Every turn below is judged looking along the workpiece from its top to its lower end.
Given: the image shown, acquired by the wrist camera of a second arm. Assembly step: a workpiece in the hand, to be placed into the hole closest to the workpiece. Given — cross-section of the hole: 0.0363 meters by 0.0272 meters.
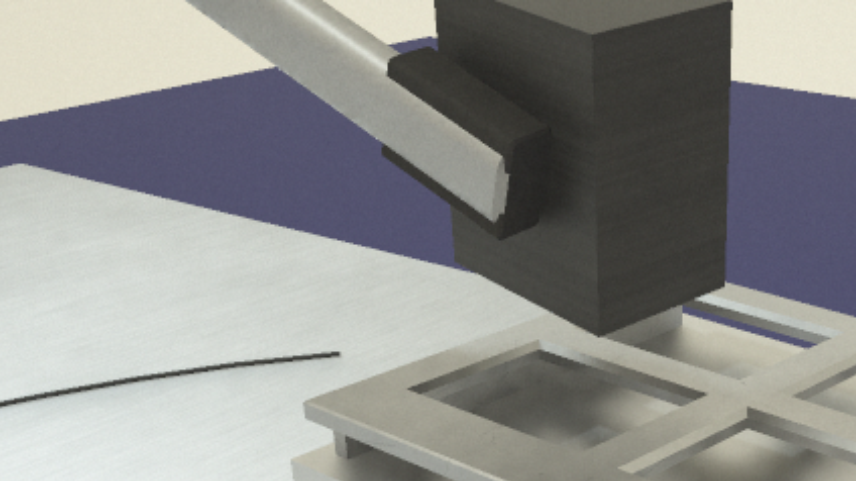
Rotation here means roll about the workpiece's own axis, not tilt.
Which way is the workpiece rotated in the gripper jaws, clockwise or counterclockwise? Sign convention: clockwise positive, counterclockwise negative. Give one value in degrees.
5.6
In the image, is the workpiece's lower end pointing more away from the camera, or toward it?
away
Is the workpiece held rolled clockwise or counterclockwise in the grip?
clockwise
